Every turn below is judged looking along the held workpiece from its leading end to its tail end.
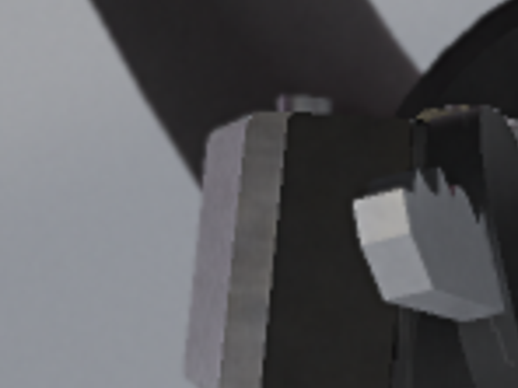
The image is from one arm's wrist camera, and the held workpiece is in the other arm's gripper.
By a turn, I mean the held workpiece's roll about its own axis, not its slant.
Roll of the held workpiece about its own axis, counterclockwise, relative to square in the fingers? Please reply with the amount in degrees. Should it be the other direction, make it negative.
+18
